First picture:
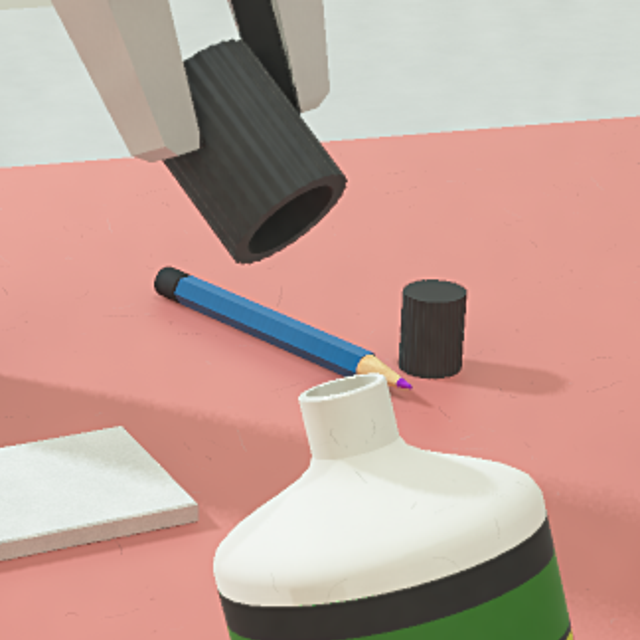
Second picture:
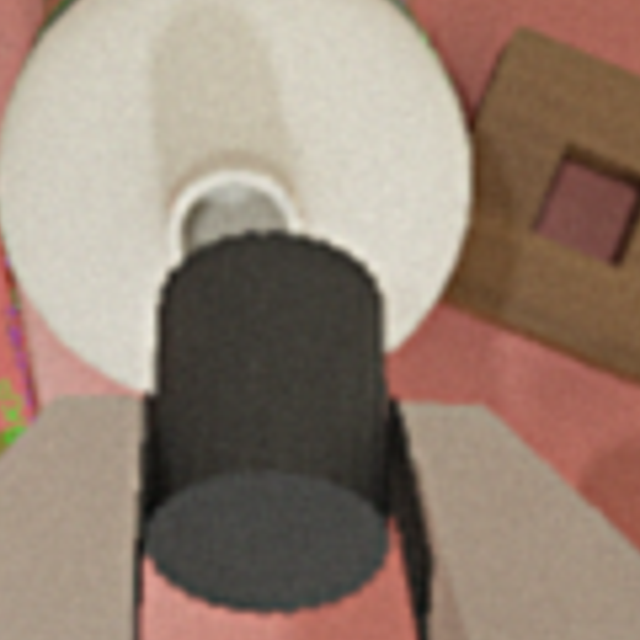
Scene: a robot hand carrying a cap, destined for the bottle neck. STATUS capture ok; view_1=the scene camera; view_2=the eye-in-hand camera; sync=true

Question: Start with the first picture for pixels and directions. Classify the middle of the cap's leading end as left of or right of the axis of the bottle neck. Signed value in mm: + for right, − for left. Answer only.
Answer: -1.7
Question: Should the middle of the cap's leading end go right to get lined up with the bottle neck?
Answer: yes
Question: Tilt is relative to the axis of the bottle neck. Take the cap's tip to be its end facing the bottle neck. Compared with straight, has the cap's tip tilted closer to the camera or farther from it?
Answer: Closer to the camera.
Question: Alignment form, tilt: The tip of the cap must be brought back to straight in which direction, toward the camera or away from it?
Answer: The tip must be brought back 25° away from the camera.
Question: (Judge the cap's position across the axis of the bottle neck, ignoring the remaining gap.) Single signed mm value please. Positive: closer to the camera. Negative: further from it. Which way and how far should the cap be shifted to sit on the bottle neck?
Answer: -2.5
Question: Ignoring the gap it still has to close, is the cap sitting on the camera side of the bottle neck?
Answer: Yes
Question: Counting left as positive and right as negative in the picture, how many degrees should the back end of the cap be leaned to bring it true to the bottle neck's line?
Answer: -22°
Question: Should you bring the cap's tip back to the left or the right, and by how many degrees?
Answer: The left, 22°
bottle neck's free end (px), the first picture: (341, 386)
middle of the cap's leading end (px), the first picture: (290, 220)
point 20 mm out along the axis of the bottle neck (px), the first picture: (310, 256)
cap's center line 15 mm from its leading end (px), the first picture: (232, 141)
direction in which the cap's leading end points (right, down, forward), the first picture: [0.55, 0.81, -0.22]
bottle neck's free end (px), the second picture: (234, 236)
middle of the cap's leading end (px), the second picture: (271, 306)
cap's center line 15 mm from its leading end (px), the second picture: (268, 442)
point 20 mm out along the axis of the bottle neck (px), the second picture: (236, 293)
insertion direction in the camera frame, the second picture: [-0.02, -0.25, 0.97]
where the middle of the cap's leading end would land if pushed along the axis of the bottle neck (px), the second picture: (264, 232)
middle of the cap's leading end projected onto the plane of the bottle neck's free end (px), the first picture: (331, 392)
